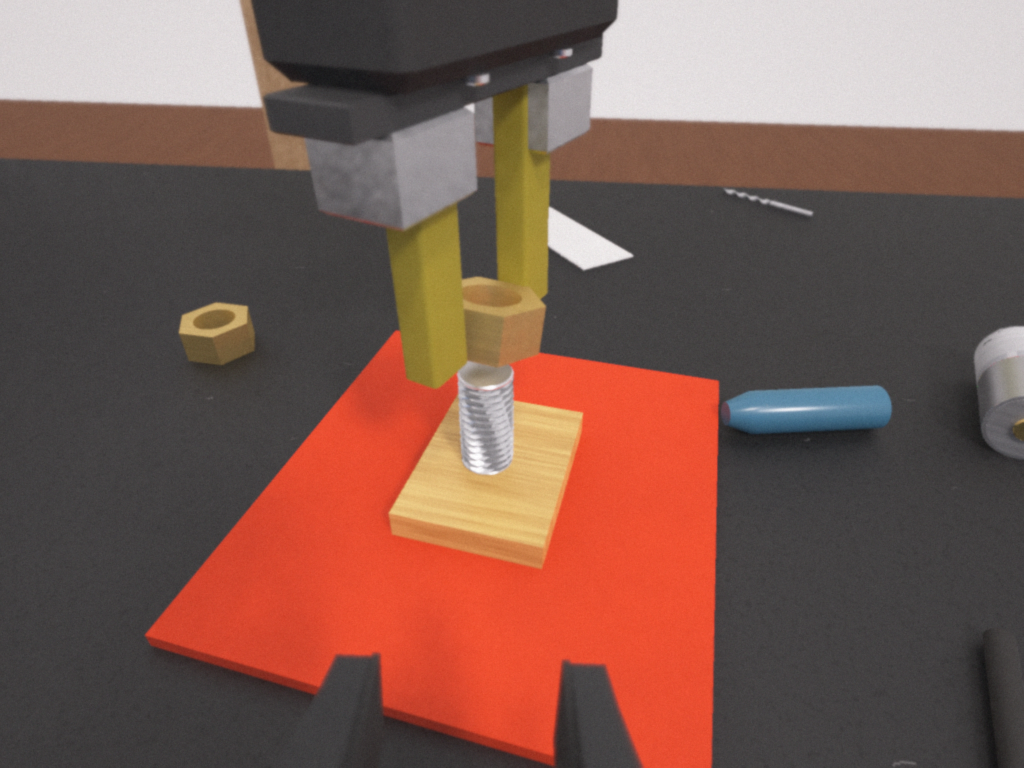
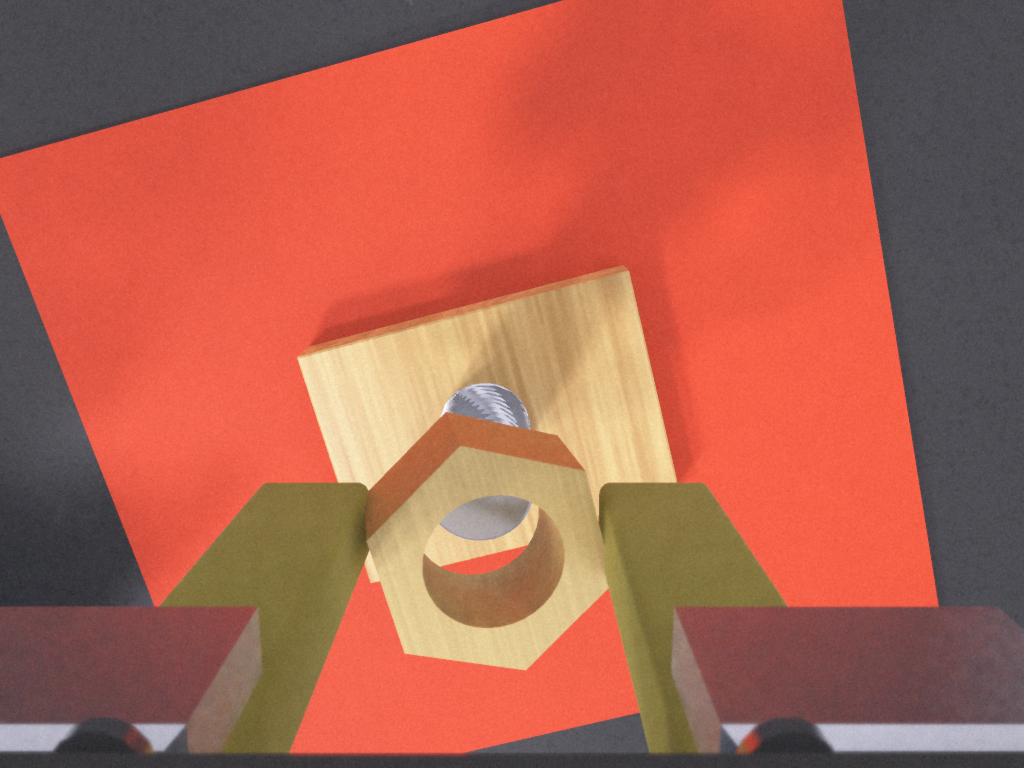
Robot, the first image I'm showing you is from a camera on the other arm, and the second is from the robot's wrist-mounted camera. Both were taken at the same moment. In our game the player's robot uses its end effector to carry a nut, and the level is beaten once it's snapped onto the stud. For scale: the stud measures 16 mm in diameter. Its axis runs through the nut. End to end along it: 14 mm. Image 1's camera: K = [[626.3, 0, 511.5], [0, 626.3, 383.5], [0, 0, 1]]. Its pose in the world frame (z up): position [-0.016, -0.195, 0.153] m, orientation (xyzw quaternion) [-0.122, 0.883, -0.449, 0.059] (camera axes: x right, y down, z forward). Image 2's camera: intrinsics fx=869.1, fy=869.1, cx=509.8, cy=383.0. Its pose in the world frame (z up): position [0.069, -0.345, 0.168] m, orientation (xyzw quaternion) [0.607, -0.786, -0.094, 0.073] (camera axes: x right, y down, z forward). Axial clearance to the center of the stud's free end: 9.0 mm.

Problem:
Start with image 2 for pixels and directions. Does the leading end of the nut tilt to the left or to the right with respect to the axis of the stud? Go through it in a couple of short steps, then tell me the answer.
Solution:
Leading end at [476, 516]
10 mm back along its center line: [489, 549]
If it were straight, that would be at [473, 548]
The difference has a component of 16.1 px to the right
At about 8.48 px/mm, that's 16.1 / 8.48 = 1.9 mm
Its rear end leans asin(1.9 / 10) = 11° that way, so its leading end points to the left
Final answer: Left

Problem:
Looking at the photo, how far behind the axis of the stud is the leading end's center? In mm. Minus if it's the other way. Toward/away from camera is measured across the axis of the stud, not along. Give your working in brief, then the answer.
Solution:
Image 2: leading end at [476, 516], stud at [478, 490]
Image 1: leading end at [485, 343], stud at [485, 371]
Let g be the gap along the axis, d the offset away from image 2's camera, and s the offset to the right in image 2
s ≈ 0.0 mm
In image 2 it looks 3.3 mm out along the axis: 0.36 g + 0.93 d = 3.3
In image 1 it looks 7.4 mm out along the axis: 0.82 g - 0.36 d + 0.45 s = 7.4
Solving: g = 9.0 mm, d = 0.0 mm
Final answer: 0.0
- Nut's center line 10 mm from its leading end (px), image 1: [488, 308]
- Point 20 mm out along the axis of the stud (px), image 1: [484, 307]
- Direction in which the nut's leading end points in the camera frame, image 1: [-0.12, 0.88, 0.45]
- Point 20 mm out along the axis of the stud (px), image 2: [472, 551]
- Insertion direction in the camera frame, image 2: [0.00, -0.24, 0.97]
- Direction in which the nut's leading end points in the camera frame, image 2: [-0.19, -0.25, 0.95]
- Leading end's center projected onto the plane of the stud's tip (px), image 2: [478, 491]
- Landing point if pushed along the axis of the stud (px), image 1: [485, 371]

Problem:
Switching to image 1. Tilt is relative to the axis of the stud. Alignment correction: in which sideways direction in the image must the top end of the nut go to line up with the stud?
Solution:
Left

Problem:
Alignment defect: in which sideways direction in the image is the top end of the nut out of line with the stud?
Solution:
Right
